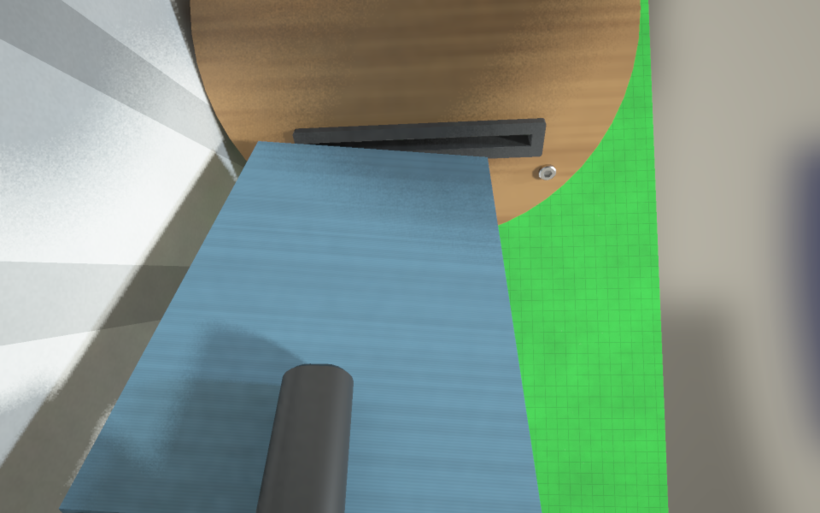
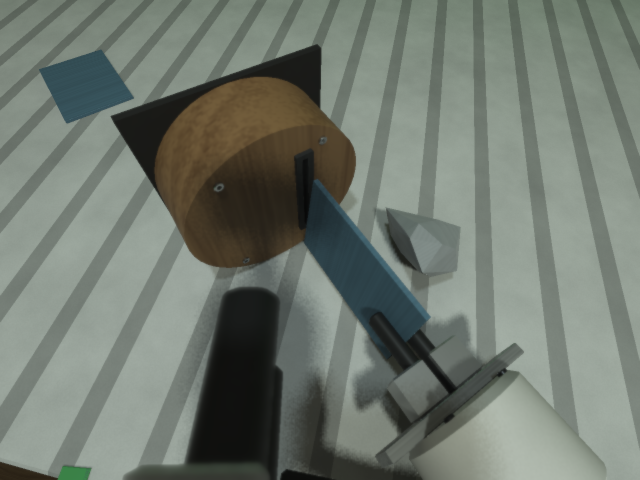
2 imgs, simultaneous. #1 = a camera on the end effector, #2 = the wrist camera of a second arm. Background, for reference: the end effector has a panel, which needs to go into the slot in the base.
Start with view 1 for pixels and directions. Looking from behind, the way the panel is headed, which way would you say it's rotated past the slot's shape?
Clockwise.
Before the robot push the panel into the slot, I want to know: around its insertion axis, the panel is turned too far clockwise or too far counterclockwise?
Too far clockwise
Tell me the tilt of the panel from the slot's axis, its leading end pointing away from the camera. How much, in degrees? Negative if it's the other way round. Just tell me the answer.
0
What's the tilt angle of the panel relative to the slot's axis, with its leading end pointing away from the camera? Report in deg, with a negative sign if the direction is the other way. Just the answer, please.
0
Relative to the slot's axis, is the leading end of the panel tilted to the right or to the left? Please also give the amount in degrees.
0°
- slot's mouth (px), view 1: (417, 145)
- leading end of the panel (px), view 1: (373, 153)
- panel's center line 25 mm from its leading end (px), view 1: (363, 208)
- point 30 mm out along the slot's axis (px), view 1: (414, 209)
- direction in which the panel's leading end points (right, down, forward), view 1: [0.04, -0.69, 0.73]
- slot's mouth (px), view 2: (306, 196)
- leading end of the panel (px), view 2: (309, 214)
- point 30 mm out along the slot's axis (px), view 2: (333, 231)
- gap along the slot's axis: 5.5 mm
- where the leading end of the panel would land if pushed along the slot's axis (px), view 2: (305, 208)
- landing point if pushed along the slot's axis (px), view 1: (375, 143)
